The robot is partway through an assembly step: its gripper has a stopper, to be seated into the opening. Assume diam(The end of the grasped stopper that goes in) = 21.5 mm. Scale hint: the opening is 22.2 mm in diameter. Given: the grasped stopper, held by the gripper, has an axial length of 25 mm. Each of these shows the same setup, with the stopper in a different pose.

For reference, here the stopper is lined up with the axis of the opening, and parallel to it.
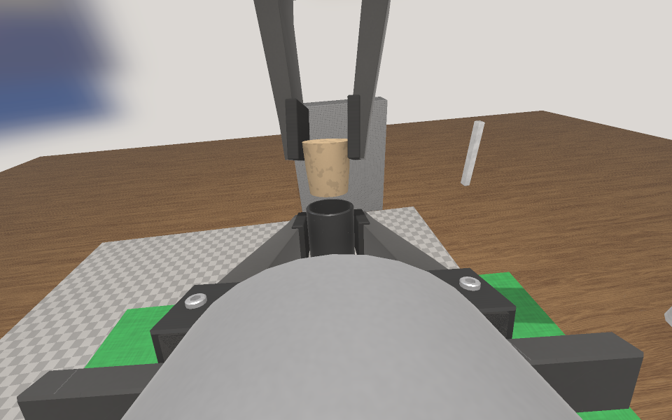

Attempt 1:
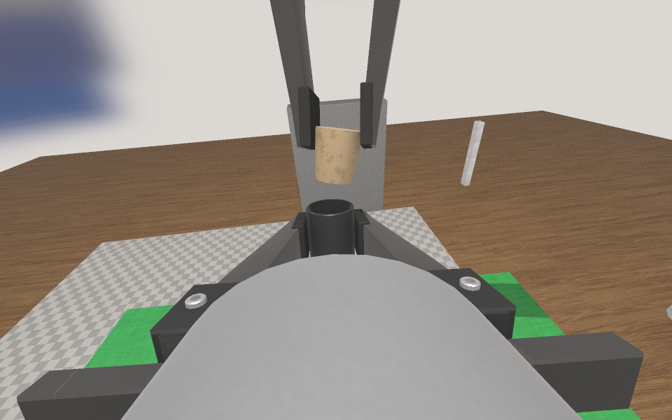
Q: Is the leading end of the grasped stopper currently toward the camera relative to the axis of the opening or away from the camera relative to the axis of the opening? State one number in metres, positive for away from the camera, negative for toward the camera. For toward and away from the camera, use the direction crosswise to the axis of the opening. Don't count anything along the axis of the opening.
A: 0.0041
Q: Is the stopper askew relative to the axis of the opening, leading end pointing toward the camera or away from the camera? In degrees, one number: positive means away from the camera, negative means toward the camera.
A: -0.4
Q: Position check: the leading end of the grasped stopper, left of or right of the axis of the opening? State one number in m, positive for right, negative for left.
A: 0.0028
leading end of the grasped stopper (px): (333, 179)
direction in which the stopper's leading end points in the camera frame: [-0.10, 0.93, 0.34]

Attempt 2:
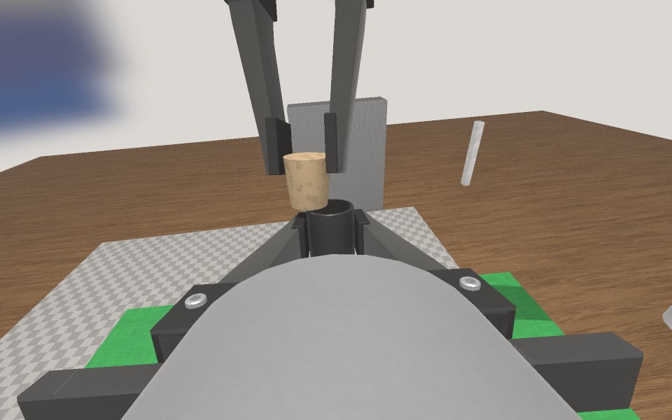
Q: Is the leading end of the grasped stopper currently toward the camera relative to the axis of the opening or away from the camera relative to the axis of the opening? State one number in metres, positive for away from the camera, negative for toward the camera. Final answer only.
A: 0.0029
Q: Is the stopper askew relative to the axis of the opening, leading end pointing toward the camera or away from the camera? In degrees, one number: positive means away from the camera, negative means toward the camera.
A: 1.4
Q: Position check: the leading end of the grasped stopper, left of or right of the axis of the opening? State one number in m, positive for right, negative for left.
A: -0.0105
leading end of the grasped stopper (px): (309, 203)
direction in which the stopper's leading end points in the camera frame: [0.01, 0.93, 0.37]

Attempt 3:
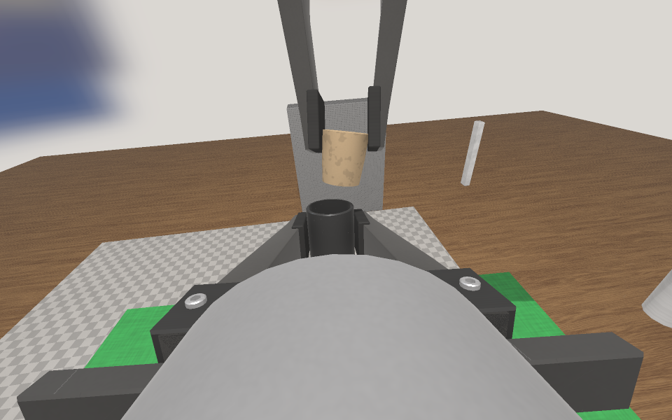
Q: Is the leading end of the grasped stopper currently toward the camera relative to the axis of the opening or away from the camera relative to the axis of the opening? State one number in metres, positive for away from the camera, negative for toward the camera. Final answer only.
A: 0.0043
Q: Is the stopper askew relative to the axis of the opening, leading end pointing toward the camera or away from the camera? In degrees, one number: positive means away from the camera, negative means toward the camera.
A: -1.3
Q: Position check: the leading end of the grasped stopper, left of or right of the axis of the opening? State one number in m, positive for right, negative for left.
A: 0.0063
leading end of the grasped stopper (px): (340, 181)
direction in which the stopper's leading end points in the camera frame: [-0.10, 0.94, 0.33]
